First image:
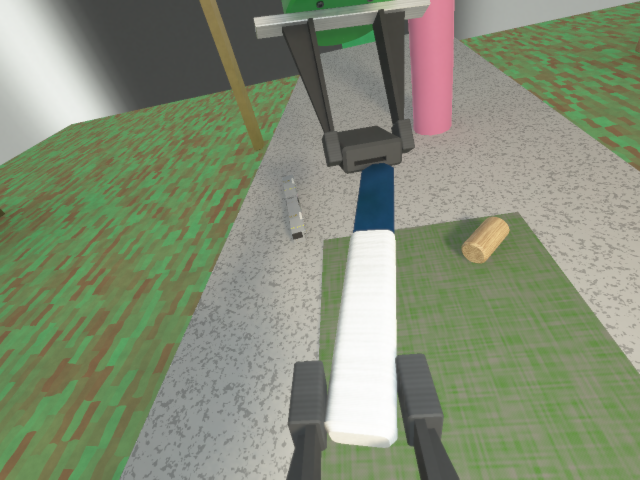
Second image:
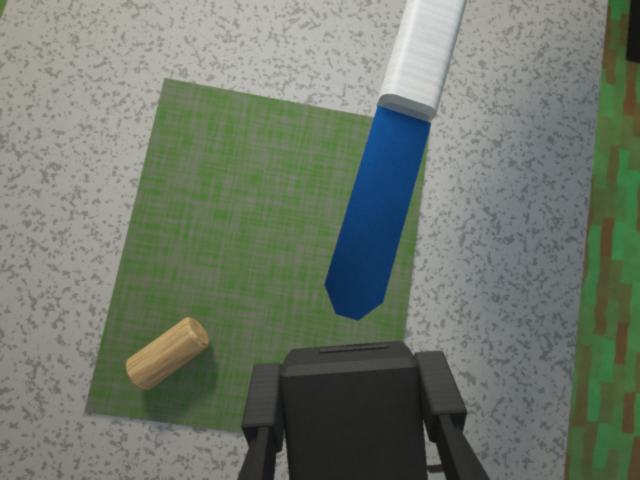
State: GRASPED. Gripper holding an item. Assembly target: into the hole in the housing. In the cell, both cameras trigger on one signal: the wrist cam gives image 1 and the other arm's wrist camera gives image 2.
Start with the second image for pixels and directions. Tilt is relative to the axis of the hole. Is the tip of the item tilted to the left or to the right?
The tip is tilted to the left.
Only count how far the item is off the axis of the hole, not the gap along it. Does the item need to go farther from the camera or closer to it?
Farther from the camera, by 1 mm.
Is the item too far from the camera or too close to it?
Too close to the camera, by 1 mm.
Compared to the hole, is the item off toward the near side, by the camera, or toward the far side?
Toward the near side, 1 mm.
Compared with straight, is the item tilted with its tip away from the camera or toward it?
It's tilted with its tip toward the camera.
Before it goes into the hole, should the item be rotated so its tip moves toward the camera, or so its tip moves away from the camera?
It should be rotated so its tip moves away from the camera.
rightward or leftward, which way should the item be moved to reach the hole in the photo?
rightward
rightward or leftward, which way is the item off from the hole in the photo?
leftward
